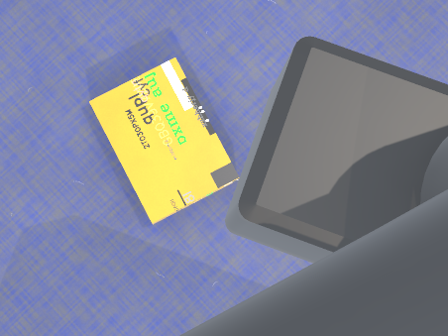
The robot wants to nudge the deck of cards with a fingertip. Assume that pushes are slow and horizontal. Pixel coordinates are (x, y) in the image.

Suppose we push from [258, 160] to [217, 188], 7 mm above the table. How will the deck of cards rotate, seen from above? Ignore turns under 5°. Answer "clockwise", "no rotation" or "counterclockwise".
clockwise

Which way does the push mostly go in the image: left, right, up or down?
left
